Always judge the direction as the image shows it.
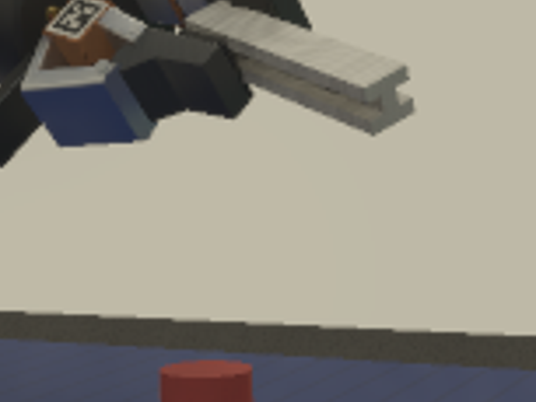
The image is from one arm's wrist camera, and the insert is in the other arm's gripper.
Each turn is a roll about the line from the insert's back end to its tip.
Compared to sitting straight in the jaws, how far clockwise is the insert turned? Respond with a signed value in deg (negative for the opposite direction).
18

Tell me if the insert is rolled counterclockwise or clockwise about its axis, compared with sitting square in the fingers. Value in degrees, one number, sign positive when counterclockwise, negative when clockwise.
-18
